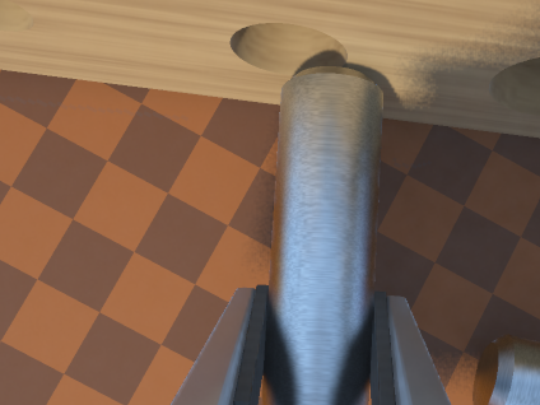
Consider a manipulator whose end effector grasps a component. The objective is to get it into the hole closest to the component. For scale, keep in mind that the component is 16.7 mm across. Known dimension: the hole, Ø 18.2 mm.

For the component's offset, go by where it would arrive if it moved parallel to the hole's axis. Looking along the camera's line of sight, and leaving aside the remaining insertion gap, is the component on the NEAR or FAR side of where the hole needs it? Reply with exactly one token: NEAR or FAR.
FAR

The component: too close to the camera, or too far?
Too far

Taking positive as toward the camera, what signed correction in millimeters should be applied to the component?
+6 mm

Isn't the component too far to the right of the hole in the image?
Yes

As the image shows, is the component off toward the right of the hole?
Yes

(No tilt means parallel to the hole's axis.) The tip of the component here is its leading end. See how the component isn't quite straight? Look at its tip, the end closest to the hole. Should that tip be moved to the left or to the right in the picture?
Right
